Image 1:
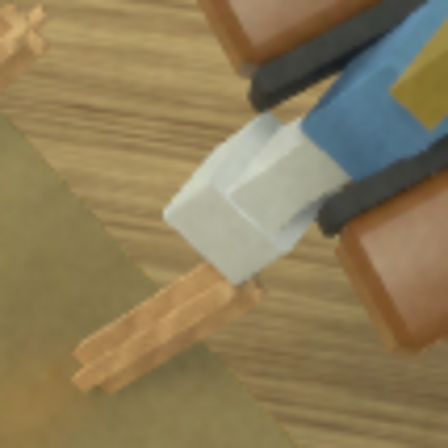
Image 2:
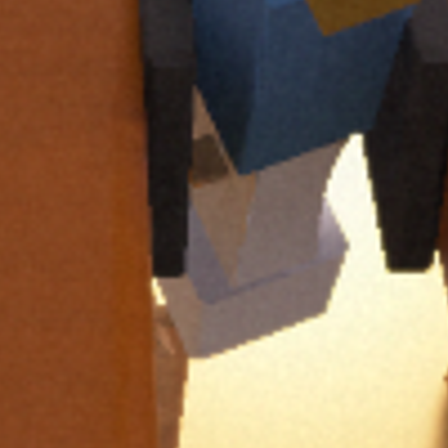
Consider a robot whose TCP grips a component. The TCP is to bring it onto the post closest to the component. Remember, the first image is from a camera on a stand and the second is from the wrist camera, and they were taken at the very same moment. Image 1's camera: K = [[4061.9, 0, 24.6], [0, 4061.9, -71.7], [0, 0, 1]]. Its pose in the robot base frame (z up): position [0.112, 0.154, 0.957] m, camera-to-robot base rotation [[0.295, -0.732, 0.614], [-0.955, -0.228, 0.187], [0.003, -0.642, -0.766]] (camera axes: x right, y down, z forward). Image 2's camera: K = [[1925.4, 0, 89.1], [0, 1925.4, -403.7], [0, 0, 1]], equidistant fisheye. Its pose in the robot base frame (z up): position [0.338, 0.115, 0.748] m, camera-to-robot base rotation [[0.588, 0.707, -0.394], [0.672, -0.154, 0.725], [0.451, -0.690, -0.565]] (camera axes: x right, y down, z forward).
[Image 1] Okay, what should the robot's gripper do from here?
Roll the component 6° clockwise, as seen from its rear end. Shift the component 3.7 mm right and 3.9 mm down in the image. Then slide it straight on.
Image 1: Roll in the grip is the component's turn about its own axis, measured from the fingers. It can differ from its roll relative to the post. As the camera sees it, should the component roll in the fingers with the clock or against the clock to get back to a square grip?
with the clock
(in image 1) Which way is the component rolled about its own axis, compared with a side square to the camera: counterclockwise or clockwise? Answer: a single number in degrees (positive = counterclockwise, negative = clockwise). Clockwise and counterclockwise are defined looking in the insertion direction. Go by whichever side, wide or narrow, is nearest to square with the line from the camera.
+13
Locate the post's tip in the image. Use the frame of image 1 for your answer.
(246, 273)
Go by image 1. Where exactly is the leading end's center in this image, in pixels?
(227, 216)
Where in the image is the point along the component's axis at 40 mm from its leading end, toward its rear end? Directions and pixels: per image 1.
(421, 79)
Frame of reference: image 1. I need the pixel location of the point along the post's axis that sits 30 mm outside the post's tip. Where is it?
(386, 184)
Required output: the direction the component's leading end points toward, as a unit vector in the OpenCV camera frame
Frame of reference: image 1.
[-0.36, 0.35, 0.87]
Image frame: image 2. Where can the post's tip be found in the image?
(150, 316)
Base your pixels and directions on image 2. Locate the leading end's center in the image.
(232, 275)
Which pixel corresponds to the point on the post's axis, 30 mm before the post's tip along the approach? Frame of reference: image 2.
(164, 112)
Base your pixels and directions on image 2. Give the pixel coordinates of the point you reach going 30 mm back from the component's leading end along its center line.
(276, 62)
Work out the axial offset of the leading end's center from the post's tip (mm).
4.1 mm
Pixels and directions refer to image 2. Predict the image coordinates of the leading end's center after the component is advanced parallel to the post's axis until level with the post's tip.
(228, 298)
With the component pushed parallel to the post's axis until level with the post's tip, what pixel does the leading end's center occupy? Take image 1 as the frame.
(209, 228)
